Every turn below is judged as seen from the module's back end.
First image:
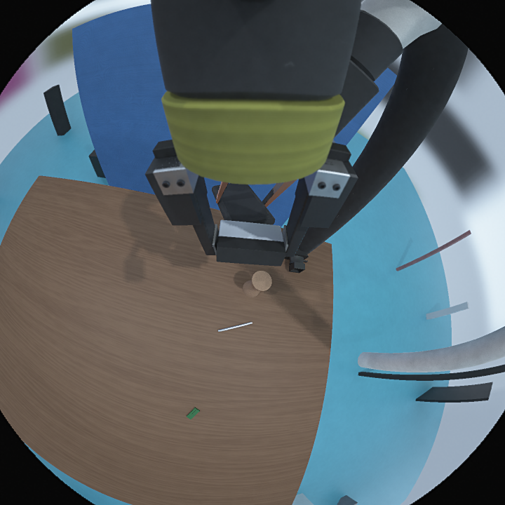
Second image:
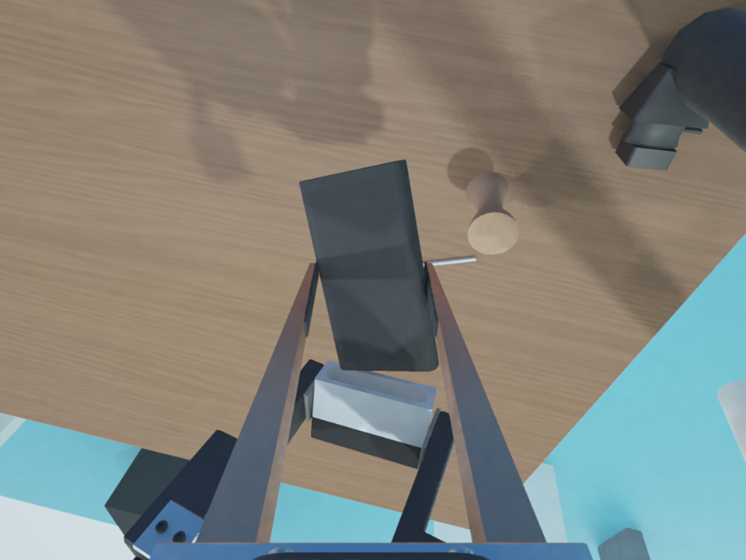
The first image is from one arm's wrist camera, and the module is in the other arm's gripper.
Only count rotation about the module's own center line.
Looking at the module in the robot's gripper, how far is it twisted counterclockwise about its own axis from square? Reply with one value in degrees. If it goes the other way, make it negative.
-23
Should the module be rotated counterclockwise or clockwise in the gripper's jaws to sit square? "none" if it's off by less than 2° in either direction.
counterclockwise
